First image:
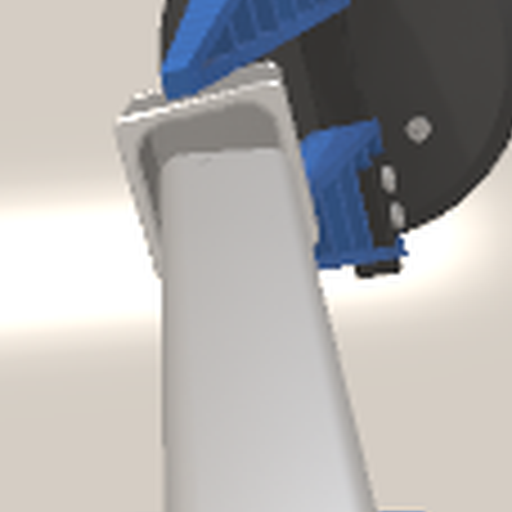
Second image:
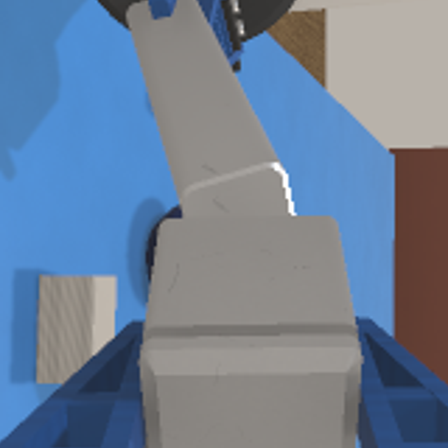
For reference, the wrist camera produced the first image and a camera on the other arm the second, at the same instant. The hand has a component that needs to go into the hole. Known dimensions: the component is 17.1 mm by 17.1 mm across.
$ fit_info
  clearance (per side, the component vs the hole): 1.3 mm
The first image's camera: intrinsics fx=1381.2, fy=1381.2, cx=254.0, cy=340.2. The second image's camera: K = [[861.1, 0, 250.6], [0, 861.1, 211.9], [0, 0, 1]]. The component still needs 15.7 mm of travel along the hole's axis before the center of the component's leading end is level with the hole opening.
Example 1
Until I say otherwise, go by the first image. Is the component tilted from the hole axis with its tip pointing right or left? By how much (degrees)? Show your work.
Tip at [228, 211]
50 mm back along its center line: [252, 408]
If it were straight, that would be at [220, 316]
The difference has a component of 31.6 px right
At about 10.26 px/mm, that's 31.6 / 10.26 = 3.1 mm
Its back end leans asin(3.1 / 50) = 4° that way, so its tip points left
Answer: left, 4°
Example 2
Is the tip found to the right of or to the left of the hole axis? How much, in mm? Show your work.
Tip at [228, 211], hole at [217, 184]
Gap along the axis ≈ 15.7 mm
Pushed straight in, it lands at [230, 188]
Its miss has a component of 12.6 px right
Scale that way ≈ 7.07 px/mm
Offset = 12.6 / 7.07 = 1.8 mm
Answer: right, 1.8 mm
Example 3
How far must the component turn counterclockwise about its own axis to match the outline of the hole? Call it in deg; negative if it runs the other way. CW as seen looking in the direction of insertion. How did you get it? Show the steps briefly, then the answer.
Across its tip, its midline runs from [168, 215] to [289, 207]
Matched to the hole, that would run from [170, 226] to [287, 196]
So it's rolled about 11° clockwise
Answer: 11
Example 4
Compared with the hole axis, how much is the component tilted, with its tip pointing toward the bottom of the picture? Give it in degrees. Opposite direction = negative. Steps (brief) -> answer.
Tip at [228, 211]
50 mm back along its center line: [252, 408]
If it were straight, that would be at [220, 316]
The difference has a component of 94.9 px toward the bottom of the picture
At about 9.77 px/mm, that's 94.9 / 9.77 = 9.7 mm
Its back end leans asin(9.7 / 50) = 11° that way, so its tip points toward the top of the picture
Answer: -11
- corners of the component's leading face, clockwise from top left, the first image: [163, 158], [286, 150], [291, 261], [173, 270]
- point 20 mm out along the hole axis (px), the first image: [214, 213]
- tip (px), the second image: [241, 220]
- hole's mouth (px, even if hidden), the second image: [249, 287]
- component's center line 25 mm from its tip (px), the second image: [213, 148]
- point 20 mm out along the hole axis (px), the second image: [248, 214]
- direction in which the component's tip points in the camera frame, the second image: [0.21, 0.52, -0.83]
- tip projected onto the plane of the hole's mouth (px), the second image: [241, 279]
